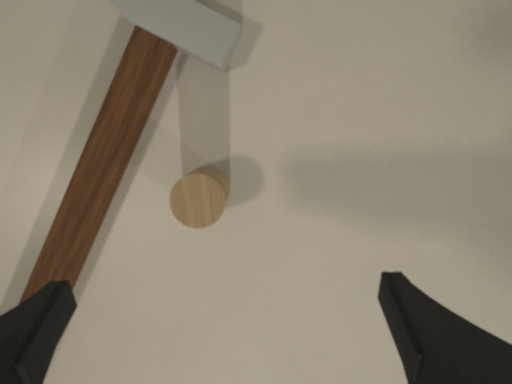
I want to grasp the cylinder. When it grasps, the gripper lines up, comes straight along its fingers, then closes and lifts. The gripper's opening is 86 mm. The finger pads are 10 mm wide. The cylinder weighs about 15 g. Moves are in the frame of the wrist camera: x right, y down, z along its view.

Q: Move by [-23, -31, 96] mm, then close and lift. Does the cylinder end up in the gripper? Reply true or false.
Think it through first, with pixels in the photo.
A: Open fingertips: [114, 187] and [277, 182]
Their height above the table: 32 mm
Way in: clear.
The fingers overlap it by 8 mm from their tips.
Width at the pads: 28 mm
Once gripped, the pads press on it head-on.
Weight: about 15 g
Center of mass: [202, 195]
The pads can hold that.
Answer: true

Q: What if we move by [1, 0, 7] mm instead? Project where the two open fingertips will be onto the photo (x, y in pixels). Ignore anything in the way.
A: [87, 286] and [374, 278]

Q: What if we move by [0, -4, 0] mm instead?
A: [73, 278] and [379, 270]

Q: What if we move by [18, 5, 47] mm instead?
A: [172, 275] and [387, 270]

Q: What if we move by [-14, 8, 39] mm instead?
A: [85, 287] and [310, 281]

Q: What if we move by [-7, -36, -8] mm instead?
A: [32, 162] and [361, 153]
